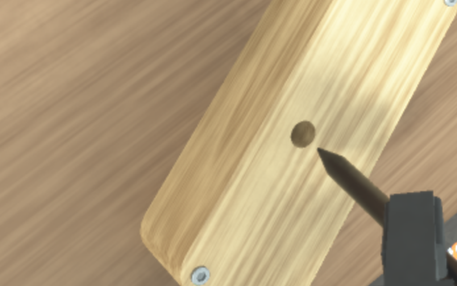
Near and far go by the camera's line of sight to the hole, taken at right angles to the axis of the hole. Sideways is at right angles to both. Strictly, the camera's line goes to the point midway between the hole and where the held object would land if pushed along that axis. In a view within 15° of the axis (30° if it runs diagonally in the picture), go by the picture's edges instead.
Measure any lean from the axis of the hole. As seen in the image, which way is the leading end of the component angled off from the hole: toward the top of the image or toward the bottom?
top

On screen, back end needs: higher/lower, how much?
Higher, 9.5°

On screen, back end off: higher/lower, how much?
Lower, 9.5°

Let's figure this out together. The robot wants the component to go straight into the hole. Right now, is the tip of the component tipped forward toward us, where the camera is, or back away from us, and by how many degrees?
Forward toward us, 8.8 degrees.

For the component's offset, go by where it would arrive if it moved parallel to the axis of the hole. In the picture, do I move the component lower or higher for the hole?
Move it higher in the picture.

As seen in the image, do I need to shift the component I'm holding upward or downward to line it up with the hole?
upward

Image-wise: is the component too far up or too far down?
Too far down

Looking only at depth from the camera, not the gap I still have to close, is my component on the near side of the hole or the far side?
It's on the far side.
